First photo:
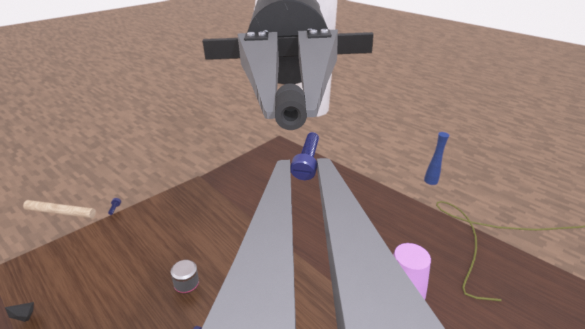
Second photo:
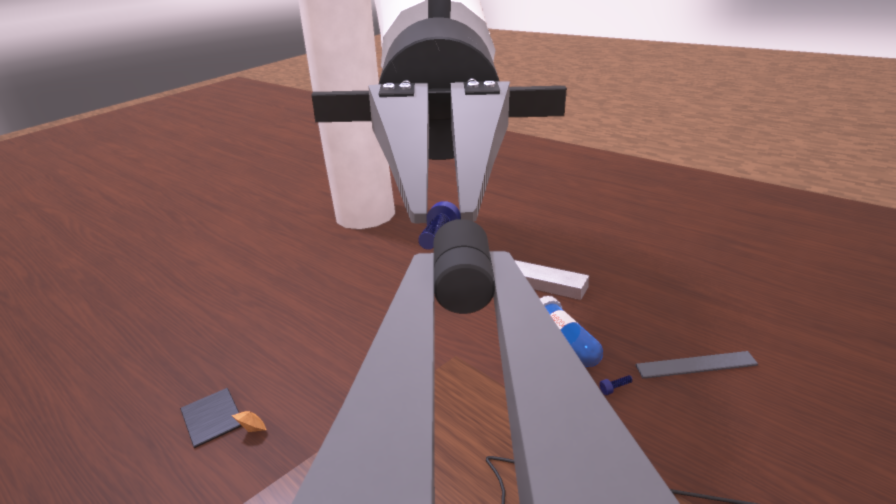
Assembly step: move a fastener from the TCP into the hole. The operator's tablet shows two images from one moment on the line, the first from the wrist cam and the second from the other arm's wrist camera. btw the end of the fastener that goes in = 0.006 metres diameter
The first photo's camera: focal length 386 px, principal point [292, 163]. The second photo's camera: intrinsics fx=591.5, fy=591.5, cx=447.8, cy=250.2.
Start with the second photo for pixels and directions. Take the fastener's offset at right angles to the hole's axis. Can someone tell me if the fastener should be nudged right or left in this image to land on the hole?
It should be nudged right.
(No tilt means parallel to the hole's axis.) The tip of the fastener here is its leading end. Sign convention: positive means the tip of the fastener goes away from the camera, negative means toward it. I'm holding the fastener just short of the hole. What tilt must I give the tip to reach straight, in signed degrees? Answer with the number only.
10
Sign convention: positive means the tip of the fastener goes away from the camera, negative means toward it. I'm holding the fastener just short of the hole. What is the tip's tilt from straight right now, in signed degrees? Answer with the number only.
-10
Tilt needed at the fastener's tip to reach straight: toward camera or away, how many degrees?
Away, 10°
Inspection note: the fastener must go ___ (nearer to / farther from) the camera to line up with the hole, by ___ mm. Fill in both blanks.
Nearer to, 5.8 mm
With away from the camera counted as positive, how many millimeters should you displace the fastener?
-5.8 mm
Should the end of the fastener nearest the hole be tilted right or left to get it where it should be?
right
